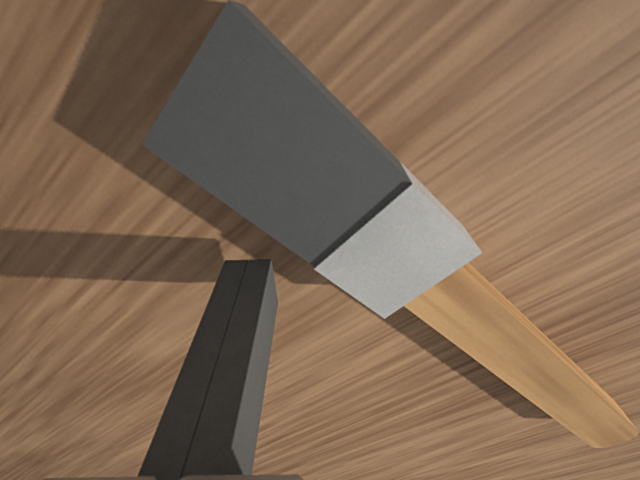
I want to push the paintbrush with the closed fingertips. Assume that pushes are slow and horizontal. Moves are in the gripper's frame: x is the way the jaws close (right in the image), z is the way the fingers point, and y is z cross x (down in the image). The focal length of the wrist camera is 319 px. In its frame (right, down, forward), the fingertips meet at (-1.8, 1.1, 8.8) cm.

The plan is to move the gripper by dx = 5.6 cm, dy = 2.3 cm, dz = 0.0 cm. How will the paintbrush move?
It slides along with almost no turn.

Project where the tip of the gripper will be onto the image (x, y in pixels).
(442, 331)

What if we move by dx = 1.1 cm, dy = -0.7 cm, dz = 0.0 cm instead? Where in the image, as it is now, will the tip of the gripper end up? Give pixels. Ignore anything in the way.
(290, 259)

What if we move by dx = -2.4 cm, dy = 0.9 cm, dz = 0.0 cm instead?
(176, 306)
